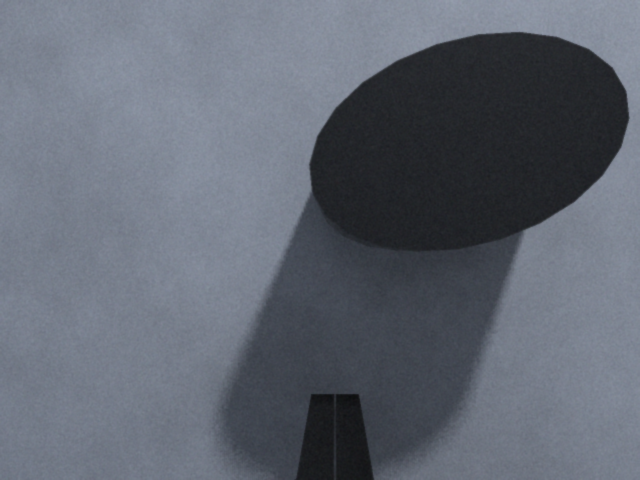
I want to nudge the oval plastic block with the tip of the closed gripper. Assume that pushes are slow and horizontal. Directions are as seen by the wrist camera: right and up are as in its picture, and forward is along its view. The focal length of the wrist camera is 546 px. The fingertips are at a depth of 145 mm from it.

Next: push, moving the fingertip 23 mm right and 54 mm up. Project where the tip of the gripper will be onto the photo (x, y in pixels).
(422, 208)

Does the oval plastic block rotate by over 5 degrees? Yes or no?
No

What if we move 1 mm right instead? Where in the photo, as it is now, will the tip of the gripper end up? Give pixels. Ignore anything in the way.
(337, 412)
